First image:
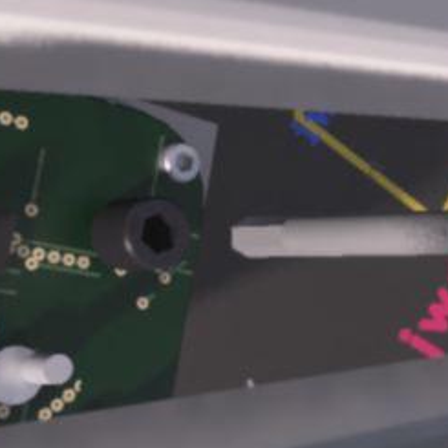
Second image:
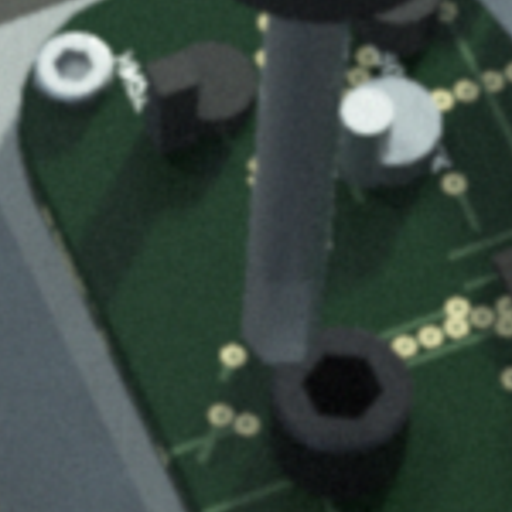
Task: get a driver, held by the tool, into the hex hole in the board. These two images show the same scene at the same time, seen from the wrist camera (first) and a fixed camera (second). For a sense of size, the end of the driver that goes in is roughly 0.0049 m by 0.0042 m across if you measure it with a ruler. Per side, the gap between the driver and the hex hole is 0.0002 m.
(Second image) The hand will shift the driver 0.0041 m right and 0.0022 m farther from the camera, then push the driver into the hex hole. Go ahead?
Not yet. Roll the driver 13 degrees clockwise, as seen from its back end. Then make that move, and slide it straight in.
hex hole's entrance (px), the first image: [160, 233]
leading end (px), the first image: [245, 236]
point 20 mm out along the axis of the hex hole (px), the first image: [268, 227]
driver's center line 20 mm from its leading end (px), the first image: [355, 234]
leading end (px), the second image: [280, 335]
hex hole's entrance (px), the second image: [342, 386]
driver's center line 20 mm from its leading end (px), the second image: [295, 164]
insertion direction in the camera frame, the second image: [-0.07, 0.47, 0.88]
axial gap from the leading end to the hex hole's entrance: 0.0102 m
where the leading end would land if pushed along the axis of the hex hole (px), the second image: [277, 412]
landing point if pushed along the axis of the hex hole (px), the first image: [192, 239]
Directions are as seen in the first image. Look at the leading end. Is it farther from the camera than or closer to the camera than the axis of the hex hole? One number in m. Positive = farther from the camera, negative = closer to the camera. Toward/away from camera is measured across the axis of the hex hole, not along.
0.0045
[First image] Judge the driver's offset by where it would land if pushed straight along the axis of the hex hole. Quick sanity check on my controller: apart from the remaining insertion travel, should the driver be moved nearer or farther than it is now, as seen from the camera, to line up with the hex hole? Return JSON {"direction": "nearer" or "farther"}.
{"direction": "nearer"}
